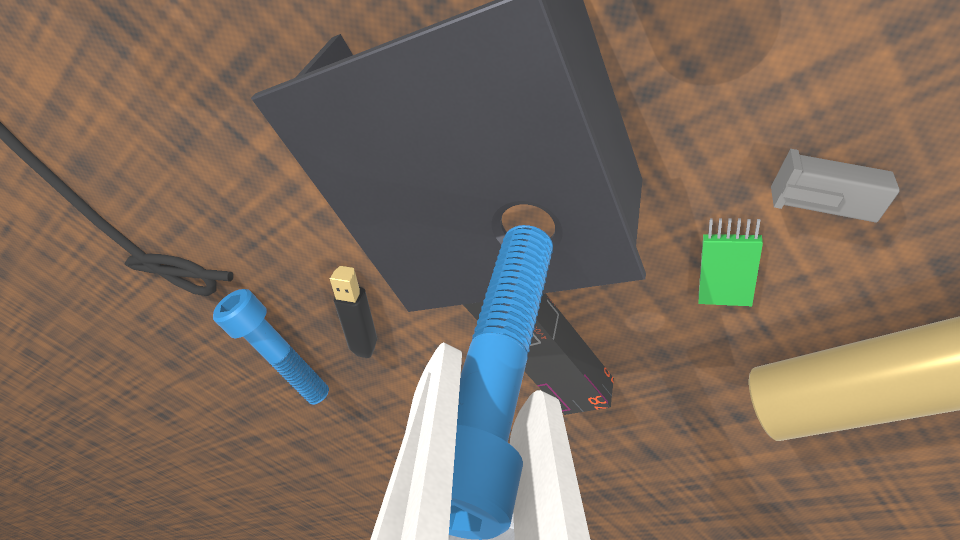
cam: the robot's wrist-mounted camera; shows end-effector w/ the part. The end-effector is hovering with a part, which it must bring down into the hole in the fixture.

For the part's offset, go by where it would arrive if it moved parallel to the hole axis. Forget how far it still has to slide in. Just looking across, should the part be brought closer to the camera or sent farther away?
farther away
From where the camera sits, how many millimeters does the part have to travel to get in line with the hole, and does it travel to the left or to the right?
1.3 mm, to the left
